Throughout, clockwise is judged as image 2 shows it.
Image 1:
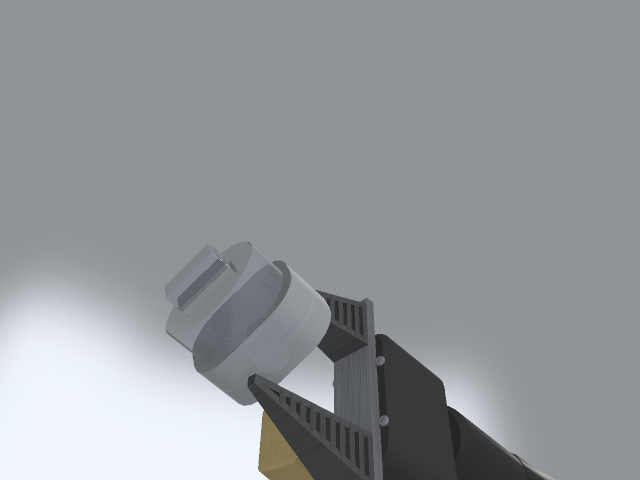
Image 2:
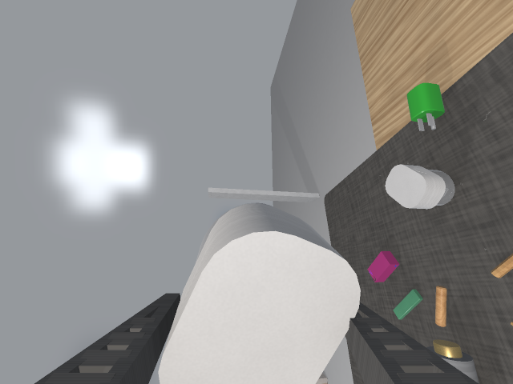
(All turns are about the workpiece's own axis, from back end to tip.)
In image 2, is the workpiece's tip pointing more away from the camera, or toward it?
away
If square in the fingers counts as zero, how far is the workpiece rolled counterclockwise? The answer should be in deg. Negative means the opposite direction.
-26
